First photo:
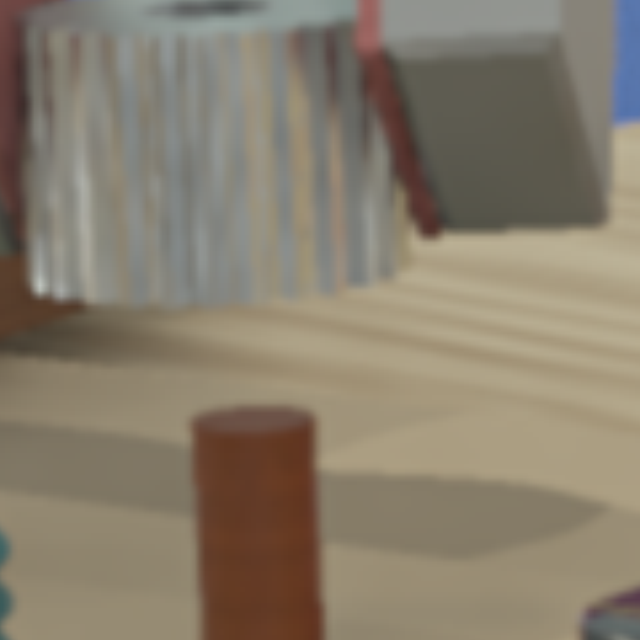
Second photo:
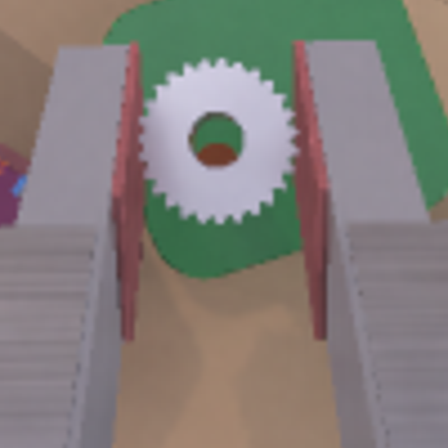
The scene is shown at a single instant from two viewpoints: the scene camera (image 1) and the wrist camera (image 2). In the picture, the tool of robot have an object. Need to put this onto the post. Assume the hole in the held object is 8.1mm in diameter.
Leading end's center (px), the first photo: (220, 271)
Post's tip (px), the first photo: (253, 418)
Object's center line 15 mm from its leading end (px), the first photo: (208, 27)
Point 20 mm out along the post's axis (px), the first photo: (238, 97)
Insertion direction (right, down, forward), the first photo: [0.03, 0.96, 0.26]
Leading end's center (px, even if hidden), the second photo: (219, 143)
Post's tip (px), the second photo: (216, 166)
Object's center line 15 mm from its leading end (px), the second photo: (216, 140)
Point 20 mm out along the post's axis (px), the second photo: (211, 163)
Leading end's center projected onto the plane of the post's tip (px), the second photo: (222, 146)
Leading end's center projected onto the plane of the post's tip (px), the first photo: (228, 429)

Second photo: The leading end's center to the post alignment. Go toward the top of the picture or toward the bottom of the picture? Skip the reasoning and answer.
Down

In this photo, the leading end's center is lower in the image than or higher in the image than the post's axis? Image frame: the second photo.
Higher
